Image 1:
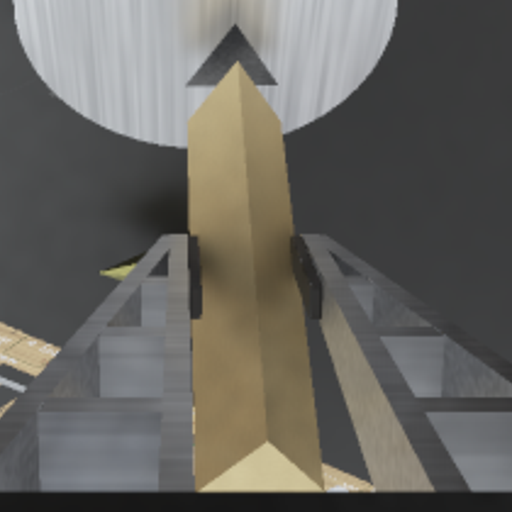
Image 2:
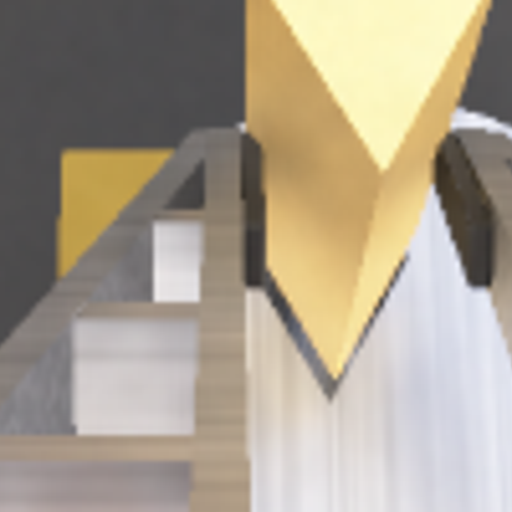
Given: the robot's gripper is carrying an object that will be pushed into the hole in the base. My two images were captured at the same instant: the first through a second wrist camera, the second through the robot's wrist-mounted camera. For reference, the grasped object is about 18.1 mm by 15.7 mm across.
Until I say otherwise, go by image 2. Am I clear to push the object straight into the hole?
Yes. It's lined up and straight, so slide it straight in.
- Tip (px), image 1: (235, 102)
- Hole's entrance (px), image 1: (233, 65)
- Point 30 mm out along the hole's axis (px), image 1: (240, 181)
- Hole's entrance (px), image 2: (327, 302)
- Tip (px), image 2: (332, 279)
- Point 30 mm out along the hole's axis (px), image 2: (343, 230)
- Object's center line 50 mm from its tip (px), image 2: (359, 129)
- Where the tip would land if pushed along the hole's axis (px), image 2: (327, 301)
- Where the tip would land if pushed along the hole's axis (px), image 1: (232, 66)
